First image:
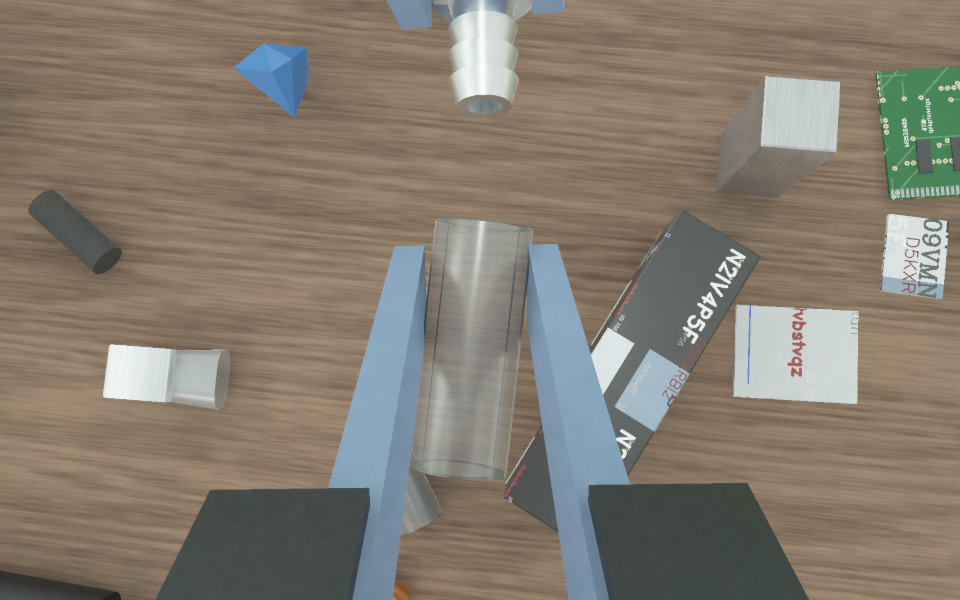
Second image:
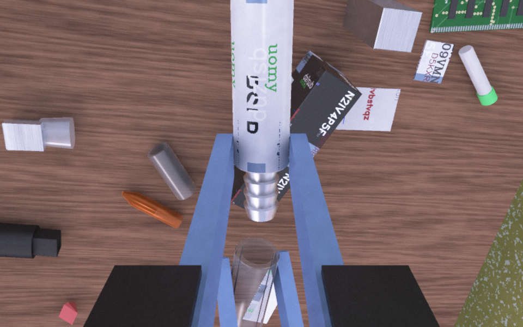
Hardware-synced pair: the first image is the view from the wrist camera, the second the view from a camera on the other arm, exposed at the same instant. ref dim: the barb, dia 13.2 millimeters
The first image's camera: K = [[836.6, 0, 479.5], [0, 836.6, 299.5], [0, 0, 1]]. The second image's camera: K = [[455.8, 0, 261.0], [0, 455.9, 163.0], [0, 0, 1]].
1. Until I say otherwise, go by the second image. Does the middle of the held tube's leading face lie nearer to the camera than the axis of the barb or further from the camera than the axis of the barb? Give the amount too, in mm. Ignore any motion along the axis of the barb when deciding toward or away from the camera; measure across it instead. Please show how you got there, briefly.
The second image: leading end at (257, 252), barb at (261, 214)
The first image: leading end at (484, 224), barb at (484, 106)
Let g be the gap along the axis, d the offset away from the second image's camera, and s the offset to the right in the second image
s ≈ -1.4 mm
In the second image it looks 15.2 mm out along the axis: 0.87 g - 0.49 d = 15.2
In the first image it looks 21.7 mm out along the axis: 0.91 g + 0.41 d - 0.07 s = 21.7
Solving: g = 21.0 mm, d = 6.2 mm
Final answer: Further, 6.2 mm

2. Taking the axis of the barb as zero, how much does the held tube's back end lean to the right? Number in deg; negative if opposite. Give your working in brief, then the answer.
Leading end at (257, 252)
30 mm back along its center line: (246, 301)
If it were straight, that would be at (257, 310)
The difference has a component of 10.6 px to the left
At about 2.27 px/mm, that's 10.6 / 2.27 = 4.7 mm
Its back end leans asin(4.7 / 30) = 9° that way, so its leading end points to the right
Final answer: -9

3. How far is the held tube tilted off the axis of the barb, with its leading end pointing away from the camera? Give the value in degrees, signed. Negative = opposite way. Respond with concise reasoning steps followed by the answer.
Leading end at (257, 252)
30 mm back along its center line: (246, 301)
If it were straight, that would be at (257, 310)
The difference has a component of 7.5 px further from the camera
At about 1.54 px/mm, that's 7.5 / 1.54 = 4.9 mm
Its back end leans asin(4.9 / 30) = 9° that way, so its leading end points nearer to the camera
Final answer: -9
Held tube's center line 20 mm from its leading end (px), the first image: (472, 330)
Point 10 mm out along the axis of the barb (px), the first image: (484, 157)
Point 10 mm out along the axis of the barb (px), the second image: (261, 237)
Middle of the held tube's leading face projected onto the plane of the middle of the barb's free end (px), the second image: (257, 206)
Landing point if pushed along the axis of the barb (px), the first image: (482, 120)
